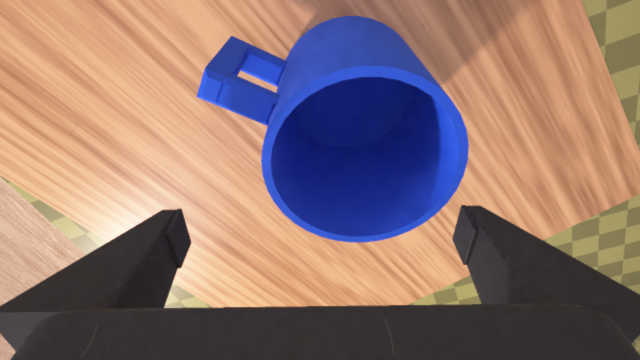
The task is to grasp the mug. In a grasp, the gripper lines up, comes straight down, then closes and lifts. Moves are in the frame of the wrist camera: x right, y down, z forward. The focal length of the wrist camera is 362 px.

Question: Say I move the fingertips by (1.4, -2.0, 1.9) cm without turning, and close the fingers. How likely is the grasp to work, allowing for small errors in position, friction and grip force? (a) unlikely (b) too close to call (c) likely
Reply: c
